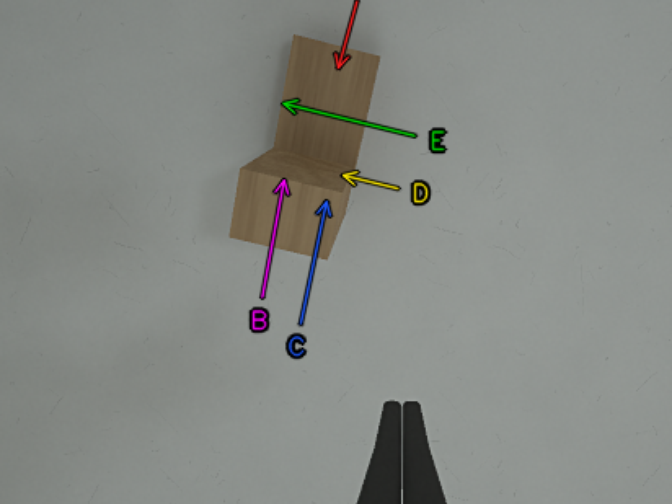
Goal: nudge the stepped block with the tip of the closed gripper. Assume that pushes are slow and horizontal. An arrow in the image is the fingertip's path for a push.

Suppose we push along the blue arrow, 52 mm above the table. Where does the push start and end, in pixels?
From (300, 324) to (326, 201)

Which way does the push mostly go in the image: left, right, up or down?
up

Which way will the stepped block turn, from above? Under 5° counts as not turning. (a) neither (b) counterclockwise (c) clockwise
b
